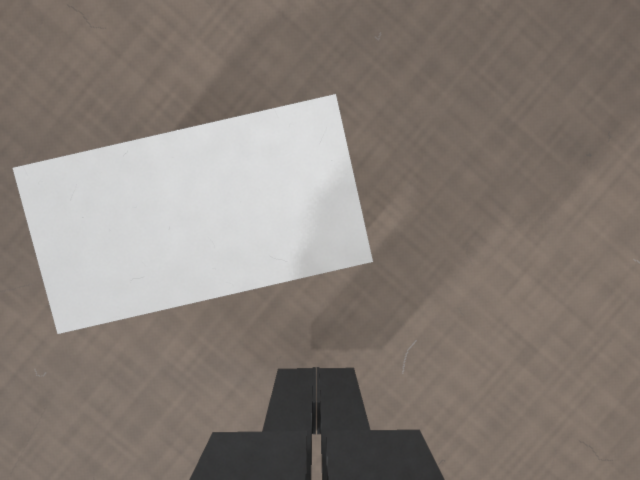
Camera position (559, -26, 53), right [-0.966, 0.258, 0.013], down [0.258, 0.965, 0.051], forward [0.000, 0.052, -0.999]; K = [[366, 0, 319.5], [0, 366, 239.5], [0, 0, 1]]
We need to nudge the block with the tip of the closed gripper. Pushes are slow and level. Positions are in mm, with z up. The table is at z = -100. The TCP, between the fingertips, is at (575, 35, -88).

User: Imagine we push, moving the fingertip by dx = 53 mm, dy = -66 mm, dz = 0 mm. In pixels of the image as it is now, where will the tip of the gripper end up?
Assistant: (140, 255)

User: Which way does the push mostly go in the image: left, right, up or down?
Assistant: left

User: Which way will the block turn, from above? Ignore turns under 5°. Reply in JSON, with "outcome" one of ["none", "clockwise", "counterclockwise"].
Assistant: {"outcome": "clockwise"}

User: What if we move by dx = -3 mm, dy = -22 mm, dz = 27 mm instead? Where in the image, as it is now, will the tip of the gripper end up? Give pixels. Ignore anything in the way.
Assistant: (308, 349)

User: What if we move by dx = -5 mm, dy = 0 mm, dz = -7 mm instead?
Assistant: (328, 370)
